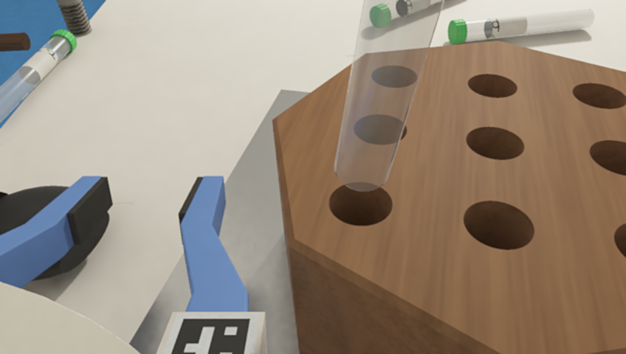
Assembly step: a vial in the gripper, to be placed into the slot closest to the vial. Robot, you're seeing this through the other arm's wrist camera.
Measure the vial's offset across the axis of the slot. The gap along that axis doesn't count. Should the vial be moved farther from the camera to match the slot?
Yes
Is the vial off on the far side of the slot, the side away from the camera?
No
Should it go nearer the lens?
No
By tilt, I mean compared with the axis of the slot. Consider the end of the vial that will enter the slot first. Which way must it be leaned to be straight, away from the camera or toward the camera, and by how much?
Toward the camera, 9°
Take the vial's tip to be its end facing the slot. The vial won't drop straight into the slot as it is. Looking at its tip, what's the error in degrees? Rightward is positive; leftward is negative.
-8°
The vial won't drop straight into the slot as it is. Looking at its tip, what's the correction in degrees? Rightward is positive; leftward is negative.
+8°
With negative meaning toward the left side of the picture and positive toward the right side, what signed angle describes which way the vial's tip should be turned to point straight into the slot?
+8°
